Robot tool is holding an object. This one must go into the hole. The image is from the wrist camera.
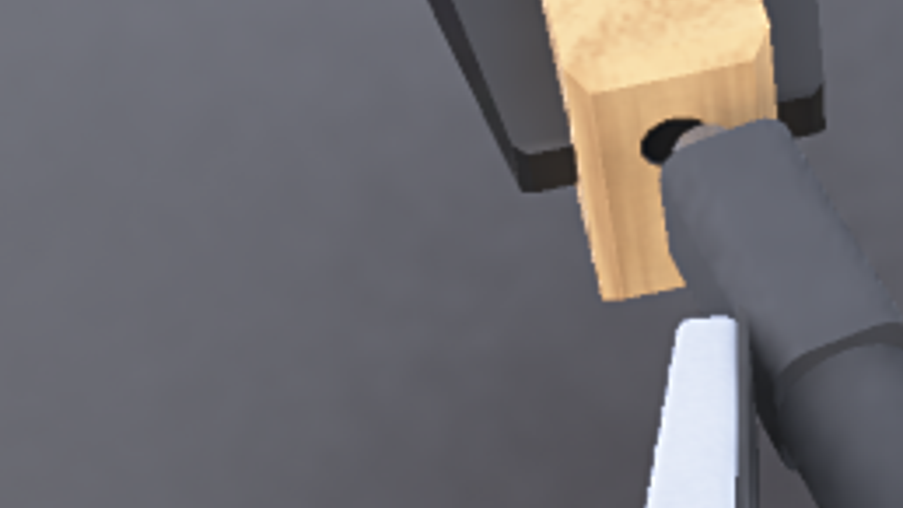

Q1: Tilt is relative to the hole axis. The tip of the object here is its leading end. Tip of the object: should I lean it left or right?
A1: Right.
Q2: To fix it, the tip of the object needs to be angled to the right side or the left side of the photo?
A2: It needs to be angled to the right side.
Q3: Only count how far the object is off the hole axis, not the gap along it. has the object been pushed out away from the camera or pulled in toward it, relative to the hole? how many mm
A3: pulled in toward the camera, 0.9 mm
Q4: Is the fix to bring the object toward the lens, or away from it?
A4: Away from the lens, 0.9 mm.
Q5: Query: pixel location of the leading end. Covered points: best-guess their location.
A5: (700, 146)
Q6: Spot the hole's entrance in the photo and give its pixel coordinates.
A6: (676, 142)
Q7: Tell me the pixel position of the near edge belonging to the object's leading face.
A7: (695, 126)
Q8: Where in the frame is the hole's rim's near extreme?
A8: (669, 120)
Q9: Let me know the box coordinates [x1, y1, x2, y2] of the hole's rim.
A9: [642, 118, 710, 166]
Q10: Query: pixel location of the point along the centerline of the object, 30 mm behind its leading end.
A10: (888, 471)
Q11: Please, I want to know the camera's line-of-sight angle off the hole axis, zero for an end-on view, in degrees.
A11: 48.8 degrees
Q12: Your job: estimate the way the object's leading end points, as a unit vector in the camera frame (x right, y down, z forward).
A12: [-0.36, -0.65, 0.67]
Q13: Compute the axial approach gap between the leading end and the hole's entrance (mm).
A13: 1.7 mm
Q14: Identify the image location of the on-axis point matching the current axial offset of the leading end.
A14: (680, 160)
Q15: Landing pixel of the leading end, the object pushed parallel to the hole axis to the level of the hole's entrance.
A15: (695, 128)
